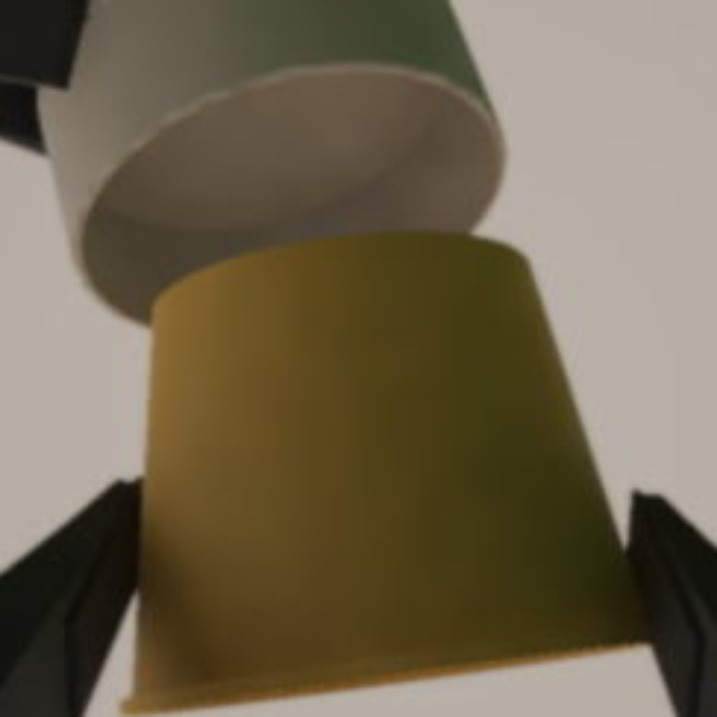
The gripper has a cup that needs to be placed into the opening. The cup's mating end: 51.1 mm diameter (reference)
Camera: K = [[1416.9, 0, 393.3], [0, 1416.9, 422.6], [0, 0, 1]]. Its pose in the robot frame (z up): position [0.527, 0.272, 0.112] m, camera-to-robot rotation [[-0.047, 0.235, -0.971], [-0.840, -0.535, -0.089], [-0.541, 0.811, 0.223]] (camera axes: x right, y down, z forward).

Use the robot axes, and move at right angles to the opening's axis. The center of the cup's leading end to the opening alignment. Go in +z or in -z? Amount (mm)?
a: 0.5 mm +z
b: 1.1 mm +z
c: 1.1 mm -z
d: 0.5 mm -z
b

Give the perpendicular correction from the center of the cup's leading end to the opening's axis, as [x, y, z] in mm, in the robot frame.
[2.3, 2.8, 1.1]

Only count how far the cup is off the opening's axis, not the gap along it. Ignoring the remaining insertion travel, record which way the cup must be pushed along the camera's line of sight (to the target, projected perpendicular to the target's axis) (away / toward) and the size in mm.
Toward, 2.4 mm

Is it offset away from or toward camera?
Away

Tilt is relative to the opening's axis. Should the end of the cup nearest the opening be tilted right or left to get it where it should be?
left

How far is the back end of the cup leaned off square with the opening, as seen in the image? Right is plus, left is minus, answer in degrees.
-9.8°

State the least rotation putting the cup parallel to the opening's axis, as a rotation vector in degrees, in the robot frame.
[10, 13, 6]

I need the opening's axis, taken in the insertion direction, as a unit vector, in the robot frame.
[-0.60, 0.66, -0.45]

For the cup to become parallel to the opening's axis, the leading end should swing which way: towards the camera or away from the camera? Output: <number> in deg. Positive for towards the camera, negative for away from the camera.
-13.7

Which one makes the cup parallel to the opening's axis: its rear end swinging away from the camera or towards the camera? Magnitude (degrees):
towards, 13.7 degrees
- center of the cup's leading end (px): [343, 297]
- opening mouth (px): [295, 220]
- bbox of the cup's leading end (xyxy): [152, 230, 530, 349]
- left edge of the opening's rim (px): [92, 284]
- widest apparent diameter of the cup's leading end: 381 px
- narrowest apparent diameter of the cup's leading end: 109 px
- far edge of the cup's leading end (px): [363, 342]
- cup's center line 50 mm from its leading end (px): [392, 670]
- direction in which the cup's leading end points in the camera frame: [-0.13, -0.97, 0.19]
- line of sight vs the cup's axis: 73.5 degrees
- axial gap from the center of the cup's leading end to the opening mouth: 12.5 mm
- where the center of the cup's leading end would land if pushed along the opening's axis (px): [319, 222]
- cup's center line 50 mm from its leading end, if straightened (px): [454, 641]
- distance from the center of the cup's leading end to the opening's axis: 3.8 mm
